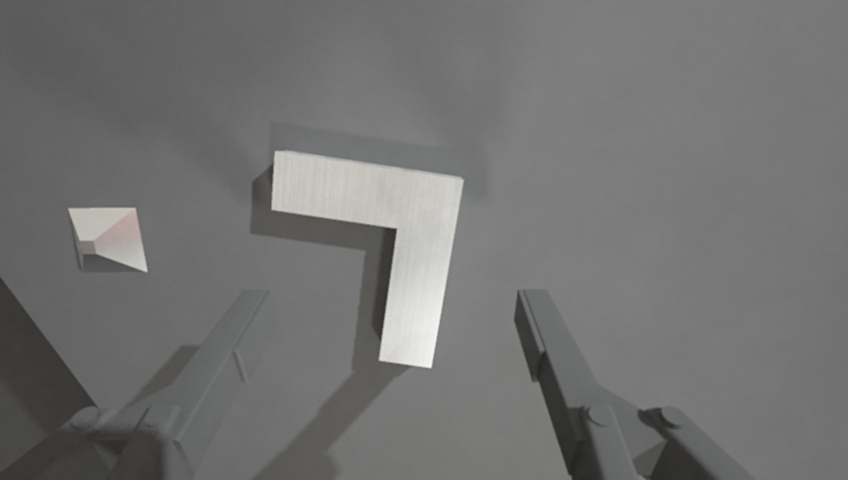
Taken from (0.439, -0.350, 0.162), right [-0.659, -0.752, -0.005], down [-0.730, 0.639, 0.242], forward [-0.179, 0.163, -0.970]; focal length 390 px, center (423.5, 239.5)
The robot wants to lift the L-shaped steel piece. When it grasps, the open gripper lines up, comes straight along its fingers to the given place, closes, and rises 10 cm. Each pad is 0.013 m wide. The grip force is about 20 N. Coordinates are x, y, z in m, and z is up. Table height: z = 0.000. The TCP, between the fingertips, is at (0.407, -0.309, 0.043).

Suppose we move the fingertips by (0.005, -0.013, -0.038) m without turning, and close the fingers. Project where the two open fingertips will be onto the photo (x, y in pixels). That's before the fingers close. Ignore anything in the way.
(322, 239) and (510, 239)

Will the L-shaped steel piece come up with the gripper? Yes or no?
Yes

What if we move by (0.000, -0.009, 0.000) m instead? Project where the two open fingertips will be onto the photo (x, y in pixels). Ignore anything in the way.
(294, 288) and (536, 288)

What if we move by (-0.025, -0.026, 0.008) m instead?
(385, 320) and (640, 319)

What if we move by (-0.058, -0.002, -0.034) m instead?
(405, 363) and (584, 363)

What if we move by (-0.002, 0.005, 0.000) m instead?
(271, 318) and (507, 318)

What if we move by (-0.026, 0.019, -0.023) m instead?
(311, 355) and (504, 355)
